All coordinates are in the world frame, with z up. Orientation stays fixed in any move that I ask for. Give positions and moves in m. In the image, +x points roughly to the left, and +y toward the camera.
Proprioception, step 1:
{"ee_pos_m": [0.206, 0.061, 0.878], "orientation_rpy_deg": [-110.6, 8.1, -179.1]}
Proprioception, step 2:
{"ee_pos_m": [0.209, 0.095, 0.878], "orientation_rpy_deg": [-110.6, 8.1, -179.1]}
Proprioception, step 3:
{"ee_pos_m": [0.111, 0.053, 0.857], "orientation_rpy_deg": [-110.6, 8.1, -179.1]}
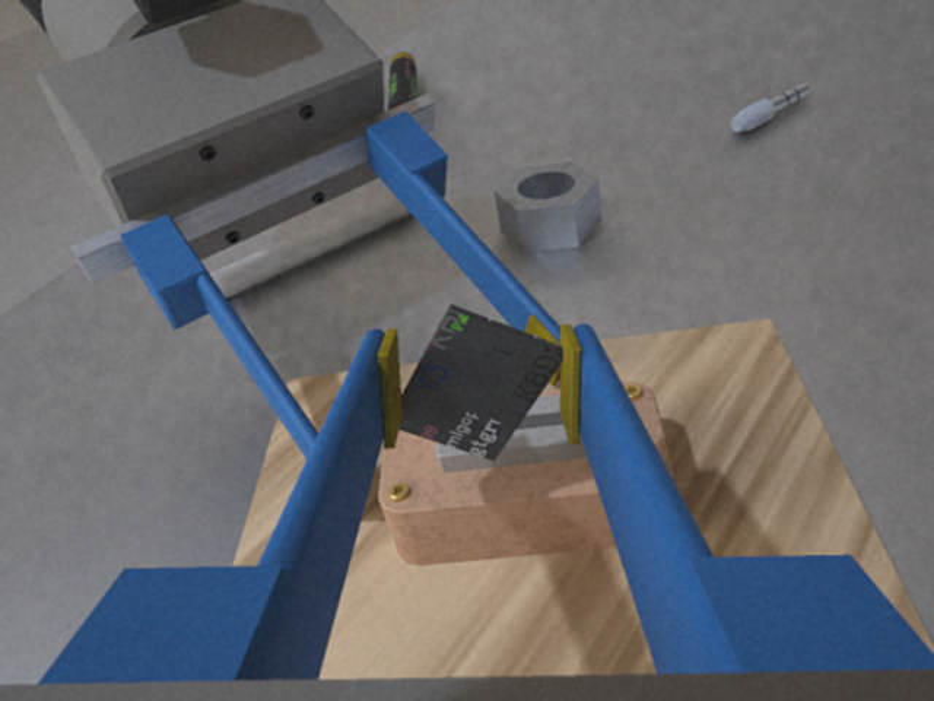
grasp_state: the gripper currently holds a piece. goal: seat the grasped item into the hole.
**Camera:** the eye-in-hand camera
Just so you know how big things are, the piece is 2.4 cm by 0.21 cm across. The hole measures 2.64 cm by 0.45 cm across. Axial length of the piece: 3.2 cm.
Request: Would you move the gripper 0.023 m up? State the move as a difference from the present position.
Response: [0.000, 0.000, 0.023]

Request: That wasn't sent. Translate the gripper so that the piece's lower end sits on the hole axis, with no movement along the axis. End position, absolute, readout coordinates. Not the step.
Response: [0.097, 0.031, 0.857]
